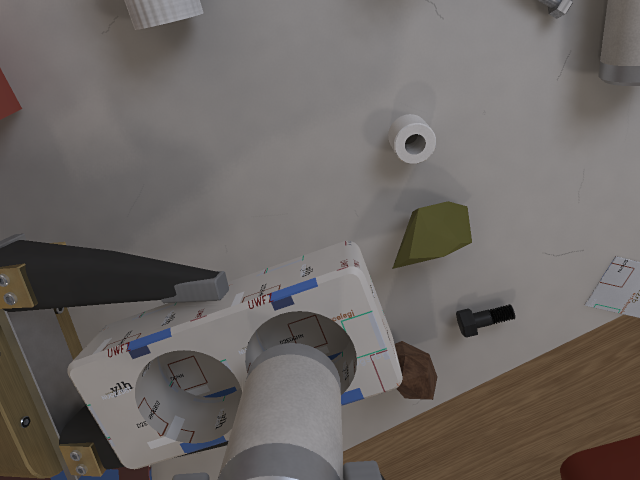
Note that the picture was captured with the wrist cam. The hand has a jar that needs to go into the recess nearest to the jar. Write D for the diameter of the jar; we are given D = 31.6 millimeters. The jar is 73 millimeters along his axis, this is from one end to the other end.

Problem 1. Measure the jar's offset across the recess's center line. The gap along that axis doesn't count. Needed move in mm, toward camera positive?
1.4 mm
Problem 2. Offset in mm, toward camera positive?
-1.4 mm
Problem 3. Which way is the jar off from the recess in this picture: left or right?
left
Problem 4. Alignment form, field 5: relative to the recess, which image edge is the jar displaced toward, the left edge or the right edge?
Left edge
